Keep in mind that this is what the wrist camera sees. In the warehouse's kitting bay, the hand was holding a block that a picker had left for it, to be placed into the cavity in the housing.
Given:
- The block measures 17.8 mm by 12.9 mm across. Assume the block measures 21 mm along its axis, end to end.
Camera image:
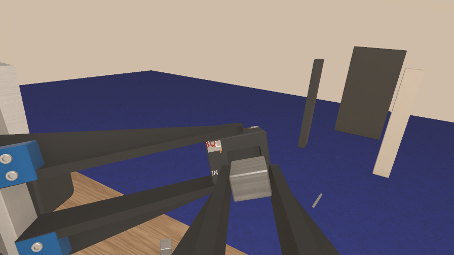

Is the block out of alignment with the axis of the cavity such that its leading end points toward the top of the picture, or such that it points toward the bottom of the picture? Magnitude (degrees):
up, 1 degree
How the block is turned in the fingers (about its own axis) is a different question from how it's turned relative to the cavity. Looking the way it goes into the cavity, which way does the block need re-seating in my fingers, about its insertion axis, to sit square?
Clockwise
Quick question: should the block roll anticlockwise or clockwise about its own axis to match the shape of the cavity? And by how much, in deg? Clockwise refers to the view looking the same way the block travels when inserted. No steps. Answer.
clockwise, 2 degrees
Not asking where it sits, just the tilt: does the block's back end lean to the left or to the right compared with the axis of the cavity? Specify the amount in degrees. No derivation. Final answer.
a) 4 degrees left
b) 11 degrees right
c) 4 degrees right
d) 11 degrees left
d
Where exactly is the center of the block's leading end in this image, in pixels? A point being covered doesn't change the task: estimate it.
(249, 169)
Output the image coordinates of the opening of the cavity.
(245, 160)
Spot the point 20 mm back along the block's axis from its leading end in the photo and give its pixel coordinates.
(250, 185)
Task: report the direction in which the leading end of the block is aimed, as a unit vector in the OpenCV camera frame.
[0.07, -0.20, 0.98]
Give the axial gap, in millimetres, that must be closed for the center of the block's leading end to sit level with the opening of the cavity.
9 mm
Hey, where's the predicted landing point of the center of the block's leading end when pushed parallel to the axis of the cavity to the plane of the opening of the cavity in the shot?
(246, 164)
